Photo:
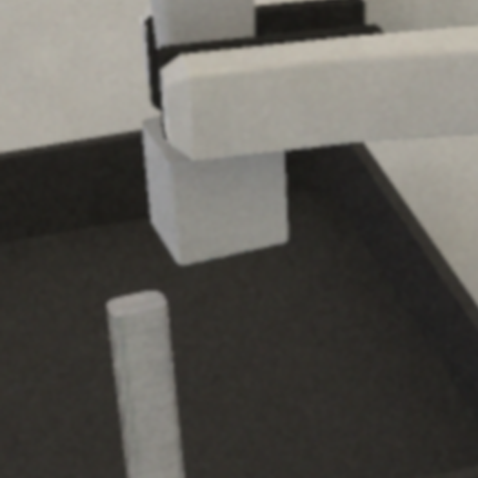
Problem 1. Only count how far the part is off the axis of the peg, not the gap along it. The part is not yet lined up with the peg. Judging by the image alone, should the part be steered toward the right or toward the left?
Toward the left
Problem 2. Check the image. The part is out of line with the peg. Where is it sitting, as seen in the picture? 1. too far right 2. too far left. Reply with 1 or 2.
1
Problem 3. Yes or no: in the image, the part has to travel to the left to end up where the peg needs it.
Yes
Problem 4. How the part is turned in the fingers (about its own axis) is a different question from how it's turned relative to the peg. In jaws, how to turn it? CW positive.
+8°
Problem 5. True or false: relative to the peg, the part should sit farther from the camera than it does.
False
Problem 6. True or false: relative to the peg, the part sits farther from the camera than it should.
True
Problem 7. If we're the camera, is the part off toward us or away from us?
away from us
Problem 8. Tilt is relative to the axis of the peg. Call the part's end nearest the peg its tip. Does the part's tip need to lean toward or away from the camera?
It needs to lean toward the camera.
